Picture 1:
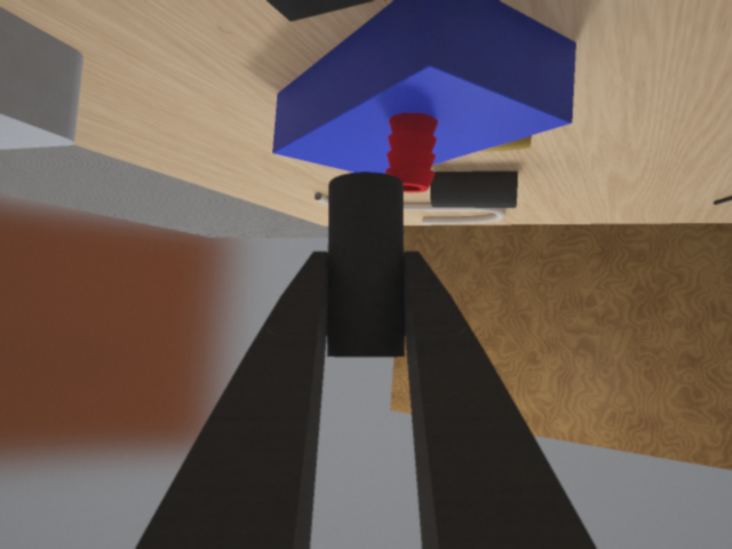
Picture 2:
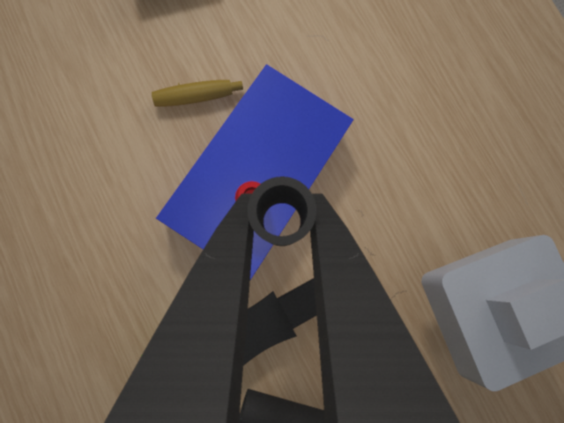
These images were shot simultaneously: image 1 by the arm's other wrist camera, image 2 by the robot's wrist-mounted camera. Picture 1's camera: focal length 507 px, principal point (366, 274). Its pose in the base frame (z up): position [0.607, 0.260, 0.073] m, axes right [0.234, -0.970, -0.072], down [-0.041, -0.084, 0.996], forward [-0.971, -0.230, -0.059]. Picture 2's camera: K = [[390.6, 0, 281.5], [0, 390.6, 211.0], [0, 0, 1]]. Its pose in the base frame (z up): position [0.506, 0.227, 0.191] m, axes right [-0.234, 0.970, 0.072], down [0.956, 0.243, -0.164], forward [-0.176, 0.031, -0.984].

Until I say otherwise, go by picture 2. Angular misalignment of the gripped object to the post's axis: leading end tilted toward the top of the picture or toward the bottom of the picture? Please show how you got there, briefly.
Leading end at (281, 221)
30 mm back along its center line: (281, 214)
If it were straight, that would be at (289, 208)
The difference has a component of 6.6 px toward the bottom of the picture
At about 3.21 px/mm, that's 6.6 / 3.21 = 2.1 mm
Its tail end leans asin(2.1 / 30) = 4° that way, so its leading end points toward the top of the picture
So: up

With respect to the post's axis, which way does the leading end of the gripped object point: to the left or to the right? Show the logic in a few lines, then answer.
Leading end at (281, 221)
30 mm back along its center line: (281, 214)
If it were straight, that would be at (289, 208)
The difference has a component of 7.0 px to the left
At about 3.25 px/mm, that's 7.0 / 3.25 = 2.2 mm
Its tail end leans asin(2.2 / 30) = 4° that way, so its leading end points to the right
So: right

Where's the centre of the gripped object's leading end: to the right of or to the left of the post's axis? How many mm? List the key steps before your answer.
Leading end at (281, 221), post at (251, 195)
Gap along the axis ≈ 2.1 mm
Pushed straight on, it lands at (281, 222)
Its miss has a component of 29.8 px to the right
Scale that way ≈ 2.57 px/mm
Offset = 29.8 / 2.57 = 11.6 mm
So: 11.6 mm right

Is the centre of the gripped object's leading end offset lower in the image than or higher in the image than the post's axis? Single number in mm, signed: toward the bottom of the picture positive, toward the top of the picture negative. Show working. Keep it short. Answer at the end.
Leading end at (281, 221), post at (251, 195)
Gap along the axis ≈ 2.1 mm
Pushed straight on, it lands at (281, 222)
Its miss has a component of 26.5 px toward the bottom of the picture
Scale that way ≈ 2.53 px/mm
Offset = 26.5 / 2.53 = 10.5 mm
So: 10.5
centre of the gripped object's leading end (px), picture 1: (366, 183)
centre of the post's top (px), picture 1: (408, 188)
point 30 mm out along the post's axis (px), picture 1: (401, 297)
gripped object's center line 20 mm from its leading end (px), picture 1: (366, 261)
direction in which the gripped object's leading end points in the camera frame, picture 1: [0.00, -0.99, 0.13]
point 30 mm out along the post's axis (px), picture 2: (251, 175)
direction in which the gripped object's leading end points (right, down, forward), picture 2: [0.00, 0.10, 1.00]
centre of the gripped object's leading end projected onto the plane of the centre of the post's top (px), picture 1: (366, 175)

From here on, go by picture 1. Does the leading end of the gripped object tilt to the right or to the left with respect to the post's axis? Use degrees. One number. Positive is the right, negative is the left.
-4

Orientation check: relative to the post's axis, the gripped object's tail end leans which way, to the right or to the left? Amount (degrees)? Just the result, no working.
4° right
